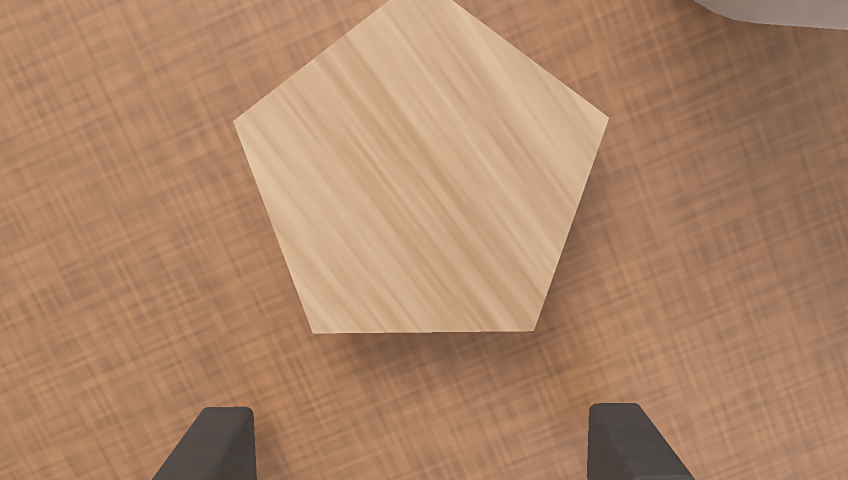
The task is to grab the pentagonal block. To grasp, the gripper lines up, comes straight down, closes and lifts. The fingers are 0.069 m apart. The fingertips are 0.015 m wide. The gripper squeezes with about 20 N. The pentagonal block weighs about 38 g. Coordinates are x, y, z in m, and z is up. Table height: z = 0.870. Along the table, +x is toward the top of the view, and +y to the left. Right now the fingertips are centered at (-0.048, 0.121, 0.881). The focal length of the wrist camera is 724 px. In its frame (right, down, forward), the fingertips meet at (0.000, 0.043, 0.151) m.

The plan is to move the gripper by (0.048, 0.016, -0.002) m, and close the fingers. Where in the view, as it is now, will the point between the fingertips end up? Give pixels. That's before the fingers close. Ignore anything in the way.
(343, 213)

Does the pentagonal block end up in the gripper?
No.
